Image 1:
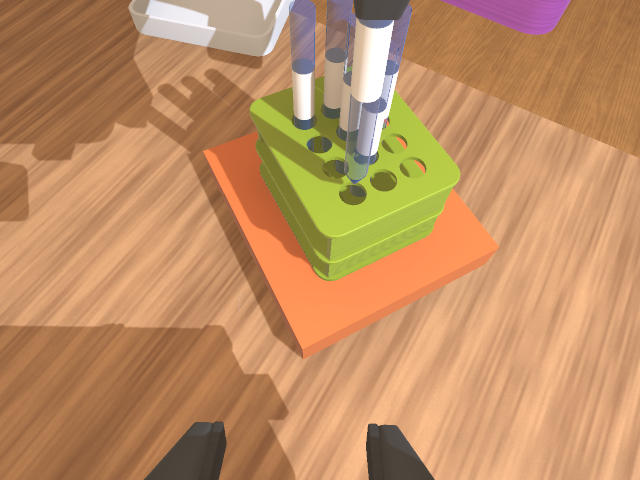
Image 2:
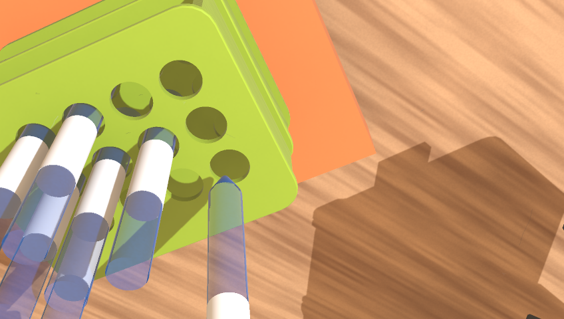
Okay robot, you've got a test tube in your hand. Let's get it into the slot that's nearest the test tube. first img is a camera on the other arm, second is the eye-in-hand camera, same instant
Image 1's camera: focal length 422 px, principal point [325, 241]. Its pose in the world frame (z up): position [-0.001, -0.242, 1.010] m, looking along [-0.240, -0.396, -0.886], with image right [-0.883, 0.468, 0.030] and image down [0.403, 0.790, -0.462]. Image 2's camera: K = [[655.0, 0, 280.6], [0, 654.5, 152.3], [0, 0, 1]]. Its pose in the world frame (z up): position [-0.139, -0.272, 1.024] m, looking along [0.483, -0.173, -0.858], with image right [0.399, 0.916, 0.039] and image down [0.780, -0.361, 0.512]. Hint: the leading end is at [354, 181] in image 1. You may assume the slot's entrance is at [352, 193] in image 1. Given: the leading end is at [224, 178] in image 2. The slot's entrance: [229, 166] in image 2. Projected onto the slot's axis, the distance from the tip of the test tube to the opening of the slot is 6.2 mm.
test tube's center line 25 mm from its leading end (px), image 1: [359, 138]
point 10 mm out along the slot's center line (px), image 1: [355, 177]
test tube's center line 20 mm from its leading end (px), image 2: [226, 227]
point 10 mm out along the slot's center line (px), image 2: [228, 187]
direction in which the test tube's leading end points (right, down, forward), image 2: [-0.09, -0.53, 0.84]
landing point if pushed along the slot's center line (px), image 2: [225, 166]
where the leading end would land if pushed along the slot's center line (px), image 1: [353, 191]
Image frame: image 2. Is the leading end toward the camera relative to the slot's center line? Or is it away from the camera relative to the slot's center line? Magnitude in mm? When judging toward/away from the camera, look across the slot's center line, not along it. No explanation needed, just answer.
0 mm
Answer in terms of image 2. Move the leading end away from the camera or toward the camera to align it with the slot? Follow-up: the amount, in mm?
0 mm
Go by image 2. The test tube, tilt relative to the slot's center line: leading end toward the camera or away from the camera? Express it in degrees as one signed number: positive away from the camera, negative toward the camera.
-1
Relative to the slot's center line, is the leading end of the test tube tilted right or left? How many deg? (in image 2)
3° left
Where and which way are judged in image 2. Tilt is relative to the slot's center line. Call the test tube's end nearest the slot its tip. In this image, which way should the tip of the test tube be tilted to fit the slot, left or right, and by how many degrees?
Right, 3 degrees
